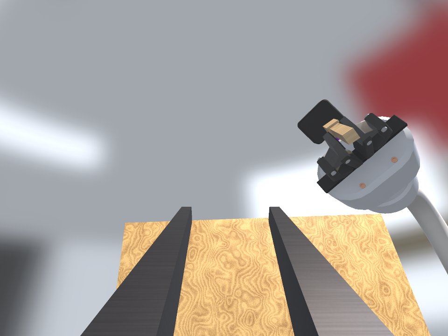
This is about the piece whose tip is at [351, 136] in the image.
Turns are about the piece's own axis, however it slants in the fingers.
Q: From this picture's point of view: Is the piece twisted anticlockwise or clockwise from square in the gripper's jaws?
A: Clockwise

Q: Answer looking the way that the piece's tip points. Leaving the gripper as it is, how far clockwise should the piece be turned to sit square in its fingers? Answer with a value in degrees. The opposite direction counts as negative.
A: 9
